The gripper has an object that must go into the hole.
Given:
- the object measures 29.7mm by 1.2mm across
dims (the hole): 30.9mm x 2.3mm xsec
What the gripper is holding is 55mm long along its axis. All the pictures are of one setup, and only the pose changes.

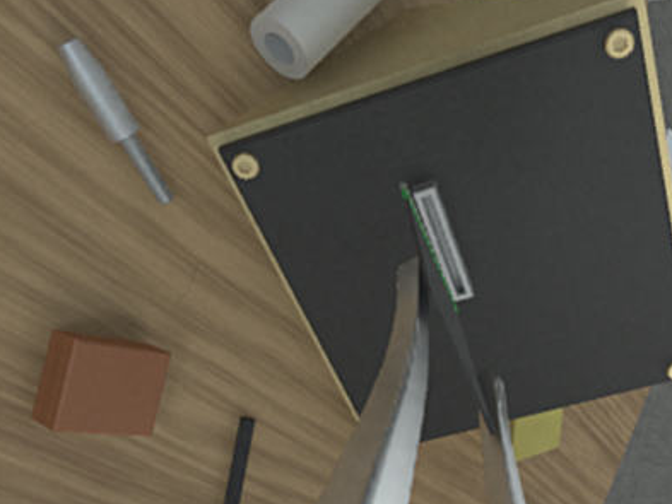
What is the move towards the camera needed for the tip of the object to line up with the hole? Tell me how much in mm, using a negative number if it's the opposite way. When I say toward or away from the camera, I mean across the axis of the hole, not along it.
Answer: -14.8

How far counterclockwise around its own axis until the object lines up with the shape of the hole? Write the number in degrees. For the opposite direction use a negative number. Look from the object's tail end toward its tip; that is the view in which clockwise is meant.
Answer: -3

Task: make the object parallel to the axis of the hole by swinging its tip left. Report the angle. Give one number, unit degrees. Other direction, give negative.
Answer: -6

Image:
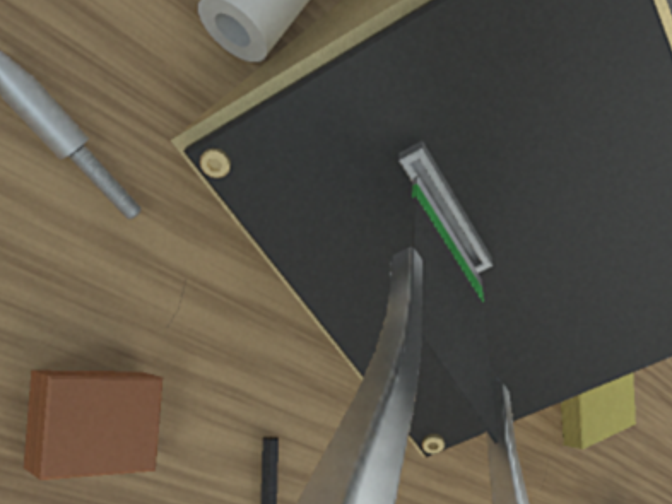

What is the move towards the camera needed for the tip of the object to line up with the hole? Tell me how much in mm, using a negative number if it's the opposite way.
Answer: 0.0

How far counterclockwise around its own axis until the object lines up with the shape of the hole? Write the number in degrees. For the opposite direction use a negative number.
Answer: 0

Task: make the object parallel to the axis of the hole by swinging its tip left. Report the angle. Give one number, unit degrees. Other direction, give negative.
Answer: 0

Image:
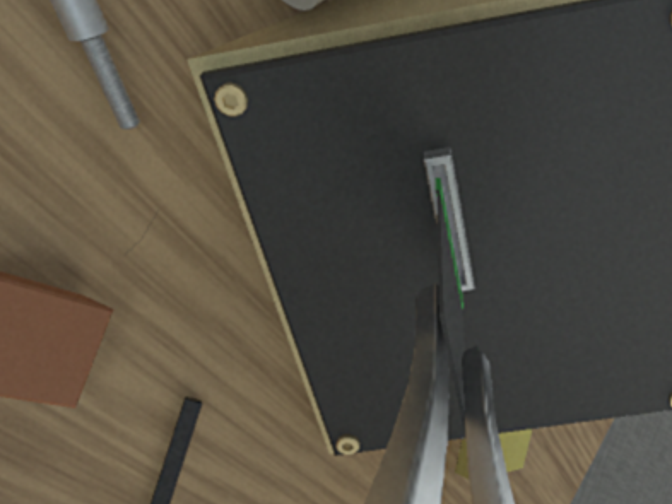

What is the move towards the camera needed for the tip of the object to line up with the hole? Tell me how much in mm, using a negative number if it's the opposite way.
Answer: -0.4

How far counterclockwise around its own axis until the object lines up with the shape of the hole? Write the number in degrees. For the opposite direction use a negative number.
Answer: 0

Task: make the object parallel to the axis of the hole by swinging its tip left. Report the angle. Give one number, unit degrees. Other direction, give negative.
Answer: 0

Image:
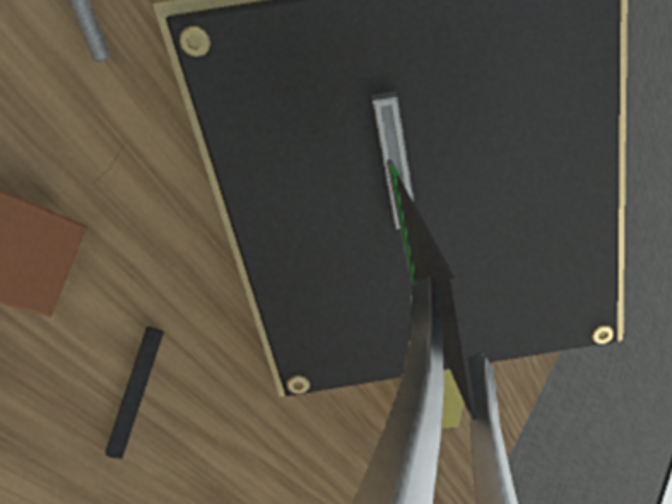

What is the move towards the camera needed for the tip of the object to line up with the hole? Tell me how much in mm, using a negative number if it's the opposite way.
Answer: +2.0

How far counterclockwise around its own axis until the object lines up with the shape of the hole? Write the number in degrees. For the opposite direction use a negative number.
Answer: -1

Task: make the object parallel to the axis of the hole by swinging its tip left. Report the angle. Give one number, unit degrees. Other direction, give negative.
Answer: -8

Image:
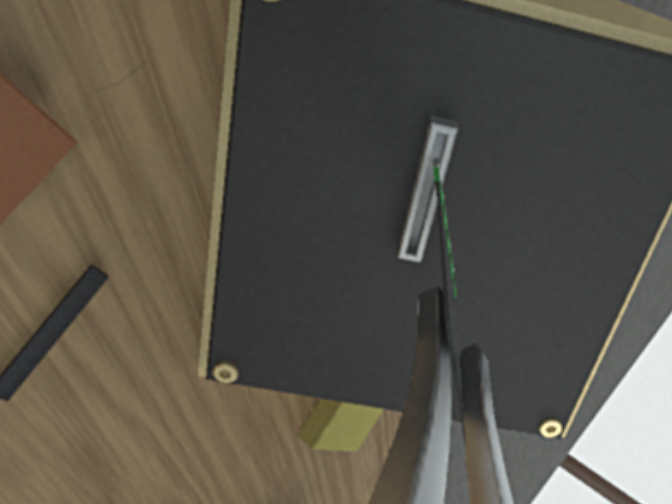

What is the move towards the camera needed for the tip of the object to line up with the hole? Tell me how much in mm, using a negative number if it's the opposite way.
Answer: +1.7

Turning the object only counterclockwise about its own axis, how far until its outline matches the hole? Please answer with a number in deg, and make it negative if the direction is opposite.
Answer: -22

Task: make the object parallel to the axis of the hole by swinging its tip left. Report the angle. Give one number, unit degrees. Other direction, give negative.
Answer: 0

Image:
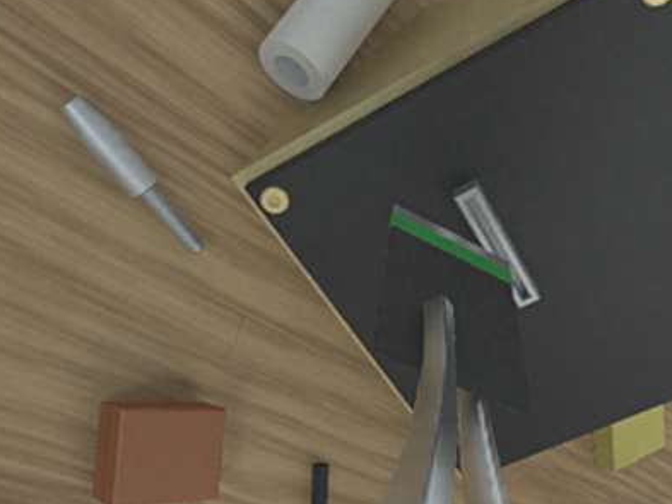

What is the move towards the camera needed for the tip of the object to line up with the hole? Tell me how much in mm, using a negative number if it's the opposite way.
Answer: -9.1

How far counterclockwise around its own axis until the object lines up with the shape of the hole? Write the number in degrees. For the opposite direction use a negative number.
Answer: -32

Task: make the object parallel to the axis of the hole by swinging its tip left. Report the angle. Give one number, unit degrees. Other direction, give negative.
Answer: +1

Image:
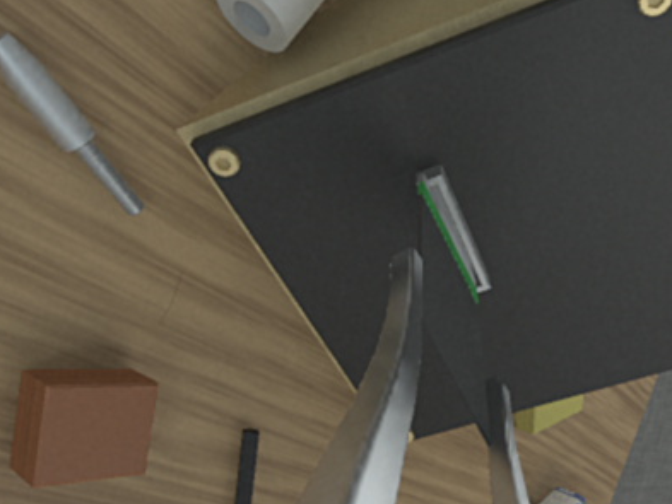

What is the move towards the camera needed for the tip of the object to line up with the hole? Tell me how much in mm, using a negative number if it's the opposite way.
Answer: -5.1

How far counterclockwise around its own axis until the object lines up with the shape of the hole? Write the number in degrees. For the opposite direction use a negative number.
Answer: -3

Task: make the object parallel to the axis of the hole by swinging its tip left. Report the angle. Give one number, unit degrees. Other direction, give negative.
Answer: +1

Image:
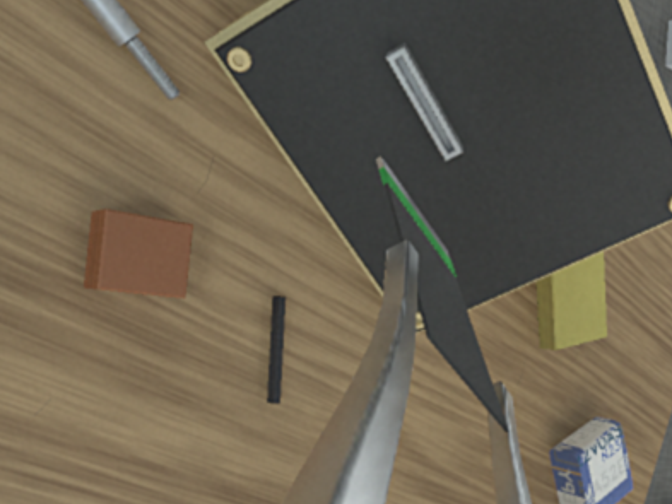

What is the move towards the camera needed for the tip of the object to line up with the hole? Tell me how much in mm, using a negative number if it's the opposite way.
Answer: +2.1

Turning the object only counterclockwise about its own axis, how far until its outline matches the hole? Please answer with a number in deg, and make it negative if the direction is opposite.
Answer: 0

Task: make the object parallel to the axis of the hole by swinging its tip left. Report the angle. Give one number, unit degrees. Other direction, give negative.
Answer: -14
